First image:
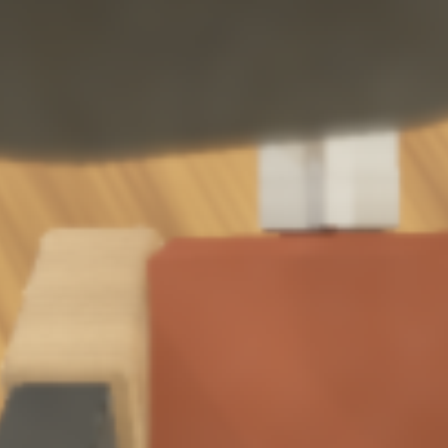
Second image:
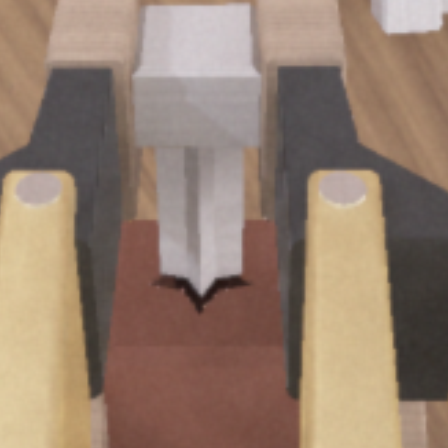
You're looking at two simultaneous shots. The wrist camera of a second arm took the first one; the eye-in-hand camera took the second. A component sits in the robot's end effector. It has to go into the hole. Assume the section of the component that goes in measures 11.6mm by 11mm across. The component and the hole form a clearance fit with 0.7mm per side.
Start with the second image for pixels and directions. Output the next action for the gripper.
It's lined up and straight, so push it straight in.
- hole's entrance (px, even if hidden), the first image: [328, 246]
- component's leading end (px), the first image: [330, 233]
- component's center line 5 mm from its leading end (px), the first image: [329, 174]
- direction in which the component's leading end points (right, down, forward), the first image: [0.02, 0.99, -0.14]
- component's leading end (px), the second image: [201, 265]
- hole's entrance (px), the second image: [200, 271]
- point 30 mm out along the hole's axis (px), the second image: [196, 105]
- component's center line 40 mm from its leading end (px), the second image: [197, 34]
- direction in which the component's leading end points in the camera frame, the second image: [0.02, 0.87, 0.50]
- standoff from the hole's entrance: 1.1 mm
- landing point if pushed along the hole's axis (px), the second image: [201, 270]
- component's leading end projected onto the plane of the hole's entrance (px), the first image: [330, 246]
